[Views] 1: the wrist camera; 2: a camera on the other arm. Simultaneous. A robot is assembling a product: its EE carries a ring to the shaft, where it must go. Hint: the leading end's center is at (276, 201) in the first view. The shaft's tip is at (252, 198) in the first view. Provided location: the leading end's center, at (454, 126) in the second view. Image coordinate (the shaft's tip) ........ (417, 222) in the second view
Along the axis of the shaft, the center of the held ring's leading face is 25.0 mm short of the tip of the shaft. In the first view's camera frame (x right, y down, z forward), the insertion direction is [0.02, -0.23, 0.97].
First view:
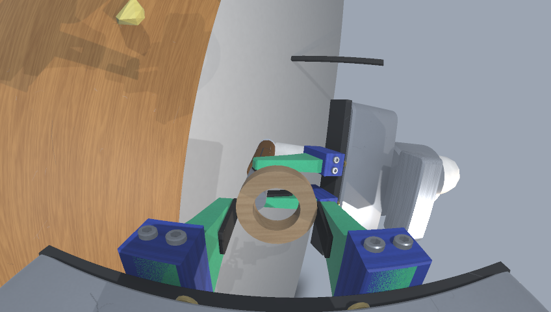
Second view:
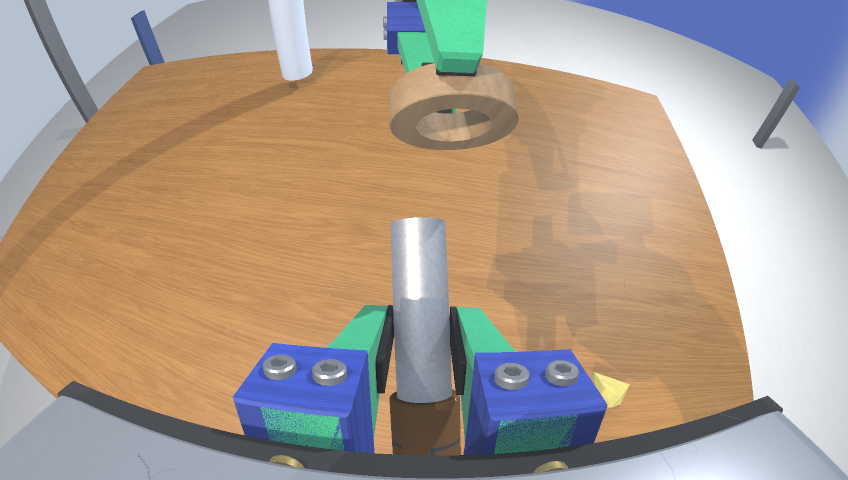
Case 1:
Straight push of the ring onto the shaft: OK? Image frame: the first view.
No. Move the ring 13 mm left and 12 mm away from the camera. Then guide it straight on.
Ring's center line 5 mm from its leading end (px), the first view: (276, 205)
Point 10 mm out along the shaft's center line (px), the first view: (250, 206)
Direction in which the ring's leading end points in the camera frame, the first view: [0.02, -0.23, 0.97]
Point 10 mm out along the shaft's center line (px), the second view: (416, 191)
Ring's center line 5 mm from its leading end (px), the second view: (453, 111)
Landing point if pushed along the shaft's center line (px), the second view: (460, 211)
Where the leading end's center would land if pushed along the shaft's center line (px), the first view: (277, 183)

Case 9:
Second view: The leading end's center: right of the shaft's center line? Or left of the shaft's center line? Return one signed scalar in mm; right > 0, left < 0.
12

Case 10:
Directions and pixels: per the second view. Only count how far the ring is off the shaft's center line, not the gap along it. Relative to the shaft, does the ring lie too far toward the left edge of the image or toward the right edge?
It lies too far toward the right edge.
